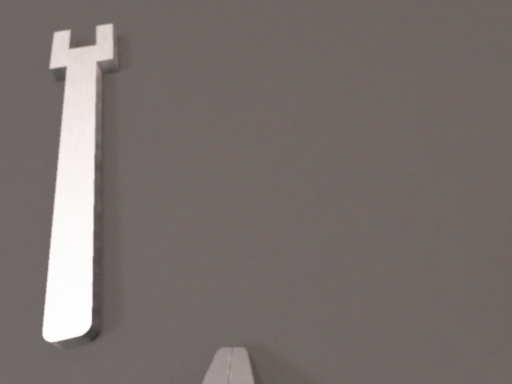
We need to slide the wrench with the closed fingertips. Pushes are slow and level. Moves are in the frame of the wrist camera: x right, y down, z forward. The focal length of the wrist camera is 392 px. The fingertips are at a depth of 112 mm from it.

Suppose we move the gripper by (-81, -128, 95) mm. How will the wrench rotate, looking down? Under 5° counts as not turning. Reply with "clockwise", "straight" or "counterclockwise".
counterclockwise
